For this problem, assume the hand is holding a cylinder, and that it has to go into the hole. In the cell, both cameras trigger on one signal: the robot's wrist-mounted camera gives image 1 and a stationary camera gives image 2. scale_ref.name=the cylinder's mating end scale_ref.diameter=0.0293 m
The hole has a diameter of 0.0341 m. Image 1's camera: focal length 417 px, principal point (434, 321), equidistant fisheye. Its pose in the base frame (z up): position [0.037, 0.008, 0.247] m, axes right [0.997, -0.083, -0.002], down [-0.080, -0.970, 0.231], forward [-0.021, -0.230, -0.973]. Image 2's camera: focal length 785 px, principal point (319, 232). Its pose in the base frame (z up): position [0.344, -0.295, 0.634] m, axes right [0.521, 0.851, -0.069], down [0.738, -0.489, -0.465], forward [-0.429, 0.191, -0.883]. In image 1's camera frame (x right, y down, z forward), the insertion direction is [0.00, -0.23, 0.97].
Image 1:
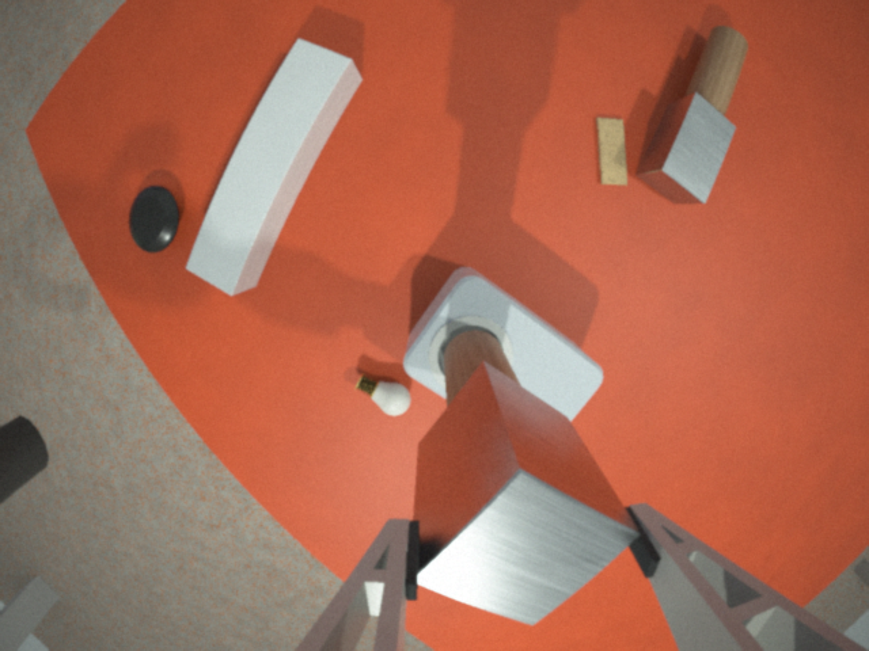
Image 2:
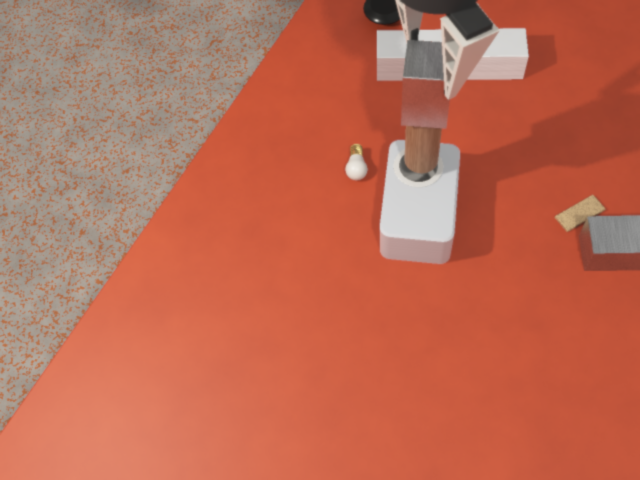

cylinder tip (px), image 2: (421, 158)
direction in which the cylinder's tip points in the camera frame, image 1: [0.00, -0.23, 0.97]
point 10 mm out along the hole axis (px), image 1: (472, 364)
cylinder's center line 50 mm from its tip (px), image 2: (424, 125)
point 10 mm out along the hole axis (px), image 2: (418, 159)
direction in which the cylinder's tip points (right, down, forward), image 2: [0.07, 0.46, 0.88]

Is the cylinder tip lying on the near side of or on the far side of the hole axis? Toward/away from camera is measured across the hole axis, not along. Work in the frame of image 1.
near side
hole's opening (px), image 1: (471, 357)
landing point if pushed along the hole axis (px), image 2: (420, 164)
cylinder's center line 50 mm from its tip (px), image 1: (485, 402)
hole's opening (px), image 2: (418, 165)

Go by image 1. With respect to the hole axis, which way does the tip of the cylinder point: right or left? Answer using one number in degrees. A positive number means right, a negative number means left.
-0.1
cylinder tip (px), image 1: (473, 359)
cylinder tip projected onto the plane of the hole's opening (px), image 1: (472, 353)
